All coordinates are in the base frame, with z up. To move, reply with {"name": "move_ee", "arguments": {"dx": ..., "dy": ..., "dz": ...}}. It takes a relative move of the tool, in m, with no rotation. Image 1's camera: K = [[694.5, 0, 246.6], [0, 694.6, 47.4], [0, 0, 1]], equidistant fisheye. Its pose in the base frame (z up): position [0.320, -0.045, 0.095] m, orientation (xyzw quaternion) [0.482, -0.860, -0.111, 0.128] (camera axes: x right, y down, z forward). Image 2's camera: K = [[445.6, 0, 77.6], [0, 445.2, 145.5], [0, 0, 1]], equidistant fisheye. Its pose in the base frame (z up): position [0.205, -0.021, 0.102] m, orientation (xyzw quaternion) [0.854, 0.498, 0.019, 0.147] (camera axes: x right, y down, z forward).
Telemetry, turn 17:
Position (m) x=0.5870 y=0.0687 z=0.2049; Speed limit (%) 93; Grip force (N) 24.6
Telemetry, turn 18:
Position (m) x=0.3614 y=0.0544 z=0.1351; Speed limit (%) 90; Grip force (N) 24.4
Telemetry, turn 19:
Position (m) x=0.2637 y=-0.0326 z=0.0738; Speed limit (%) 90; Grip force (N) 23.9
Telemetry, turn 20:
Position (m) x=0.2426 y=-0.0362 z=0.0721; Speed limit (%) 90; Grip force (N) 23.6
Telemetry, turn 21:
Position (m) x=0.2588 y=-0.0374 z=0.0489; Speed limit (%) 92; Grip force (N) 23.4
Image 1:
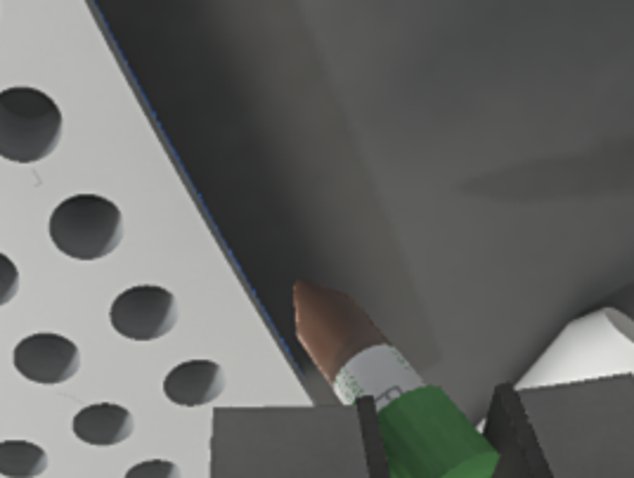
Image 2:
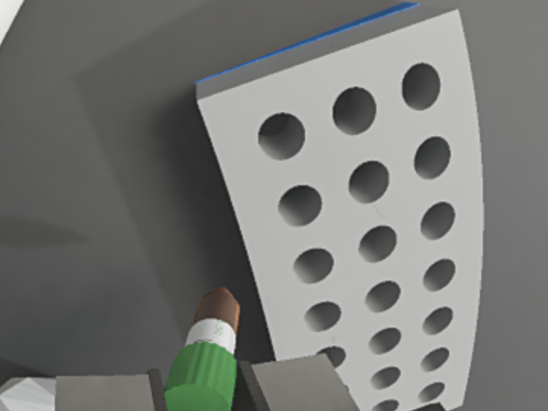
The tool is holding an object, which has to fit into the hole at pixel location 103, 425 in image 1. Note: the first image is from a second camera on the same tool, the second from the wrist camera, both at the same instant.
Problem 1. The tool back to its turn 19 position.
{"name": "move_ee", "arguments": {"dx": 0.0049, "dy": 0.0048, "dz": 0.0249}}

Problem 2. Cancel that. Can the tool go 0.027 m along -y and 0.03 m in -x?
{"name": "move_ee", "arguments": {"dx": -0.0300, "dy": -0.0270, "dz": 0.0000}}

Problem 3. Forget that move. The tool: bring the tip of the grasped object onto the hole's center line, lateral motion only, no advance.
{"name": "move_ee", "arguments": {"dx": -0.0073, "dy": 0.0372, "dz": 0.0055}}
